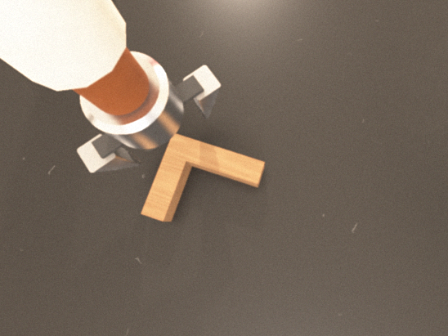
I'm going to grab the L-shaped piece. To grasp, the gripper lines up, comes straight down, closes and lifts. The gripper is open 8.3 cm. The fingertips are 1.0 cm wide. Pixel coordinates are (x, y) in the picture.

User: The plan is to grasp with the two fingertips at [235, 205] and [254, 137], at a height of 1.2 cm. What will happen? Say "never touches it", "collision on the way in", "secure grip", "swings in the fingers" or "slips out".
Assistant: secure grip
